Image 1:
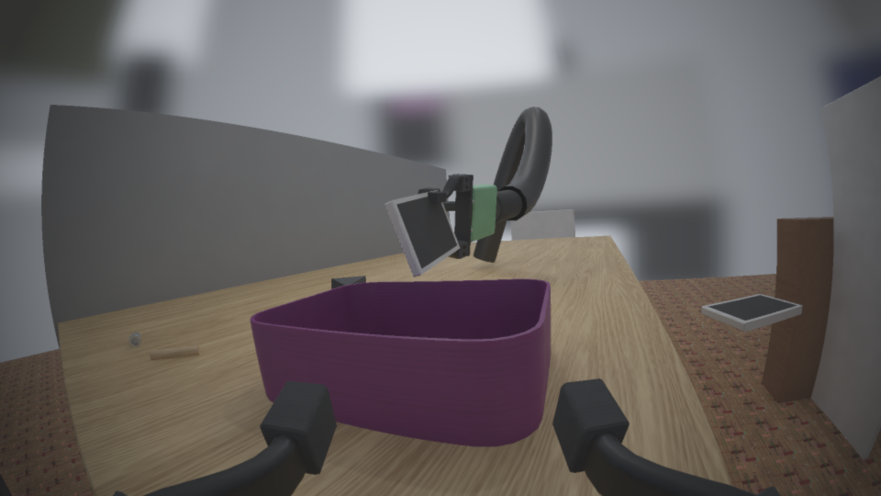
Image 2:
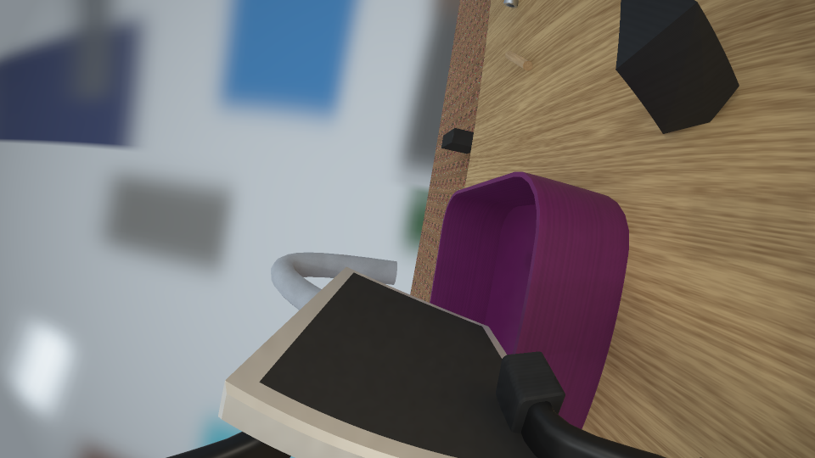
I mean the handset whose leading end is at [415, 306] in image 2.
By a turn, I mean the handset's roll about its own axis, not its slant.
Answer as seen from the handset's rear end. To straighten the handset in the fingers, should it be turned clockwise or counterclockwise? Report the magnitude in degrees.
counterclockwise, 24°
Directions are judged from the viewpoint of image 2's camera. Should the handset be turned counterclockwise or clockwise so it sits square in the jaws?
counterclockwise
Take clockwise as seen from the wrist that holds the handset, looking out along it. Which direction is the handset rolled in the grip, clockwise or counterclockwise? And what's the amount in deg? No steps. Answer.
clockwise, 24°
